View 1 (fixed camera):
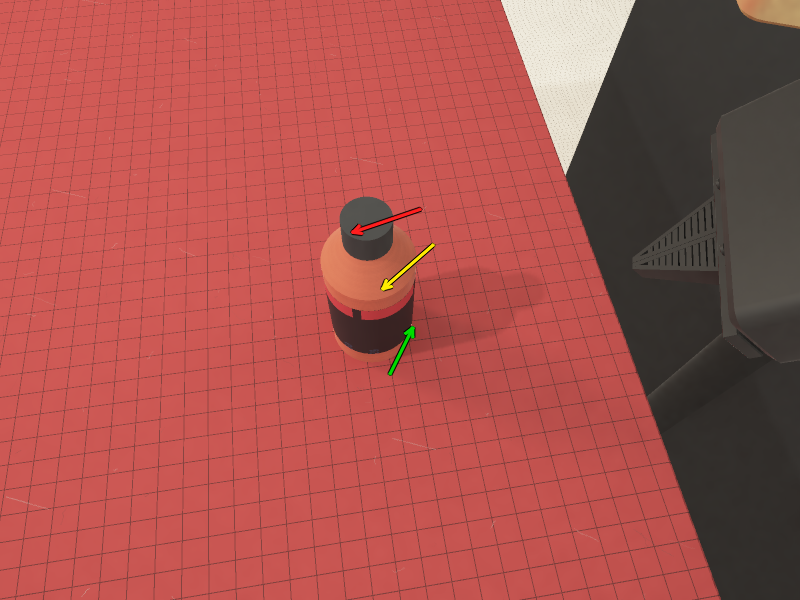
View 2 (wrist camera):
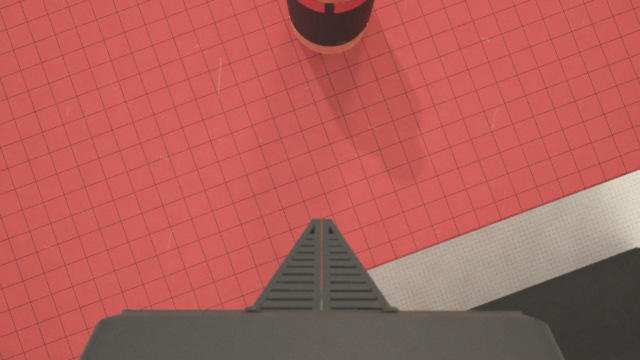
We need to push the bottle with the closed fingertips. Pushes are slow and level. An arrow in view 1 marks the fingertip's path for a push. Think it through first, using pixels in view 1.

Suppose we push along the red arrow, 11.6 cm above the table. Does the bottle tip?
Center of mass: (370, 288)
Path: (420, 209) to (352, 232)
The push is 11.6 cm up, and the edge of the base is 2.8 cm past the center of mass.
Tipping takes table friction over about 0.2, and most tables have more.
Answer: Yes.
